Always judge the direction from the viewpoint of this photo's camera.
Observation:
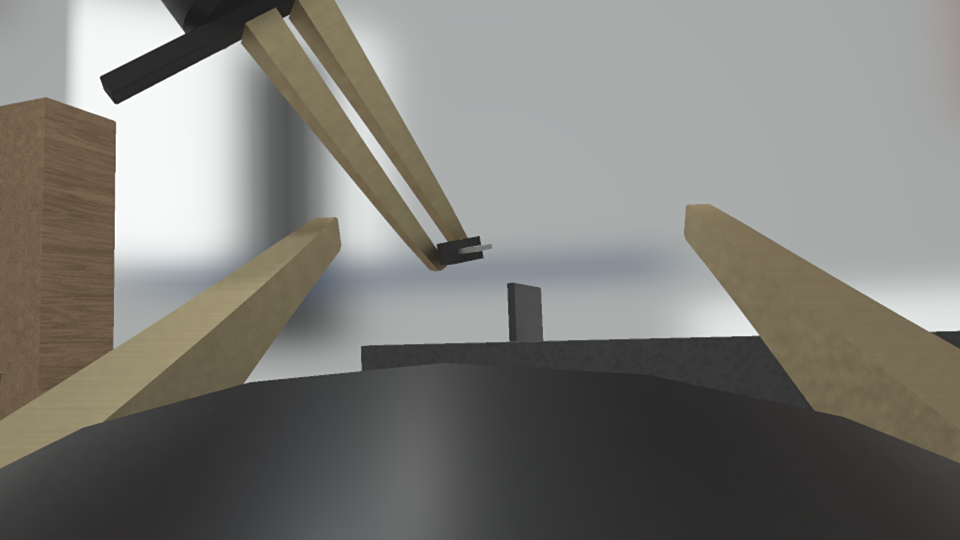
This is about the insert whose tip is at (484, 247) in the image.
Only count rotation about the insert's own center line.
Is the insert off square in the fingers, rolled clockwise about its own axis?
Yes
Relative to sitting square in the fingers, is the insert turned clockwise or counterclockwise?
Clockwise
